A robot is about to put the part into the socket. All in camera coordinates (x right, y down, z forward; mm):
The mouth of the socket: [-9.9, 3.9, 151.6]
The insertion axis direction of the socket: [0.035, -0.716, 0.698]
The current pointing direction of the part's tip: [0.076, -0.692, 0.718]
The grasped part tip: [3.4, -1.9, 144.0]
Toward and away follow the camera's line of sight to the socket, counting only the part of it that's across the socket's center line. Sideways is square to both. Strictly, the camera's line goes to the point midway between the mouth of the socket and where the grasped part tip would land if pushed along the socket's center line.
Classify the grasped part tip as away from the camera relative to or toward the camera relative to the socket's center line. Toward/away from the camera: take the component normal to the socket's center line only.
toward
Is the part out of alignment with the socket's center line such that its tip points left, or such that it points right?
right
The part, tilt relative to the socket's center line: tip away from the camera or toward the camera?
away
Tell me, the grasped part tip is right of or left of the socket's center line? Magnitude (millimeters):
right, 13 mm
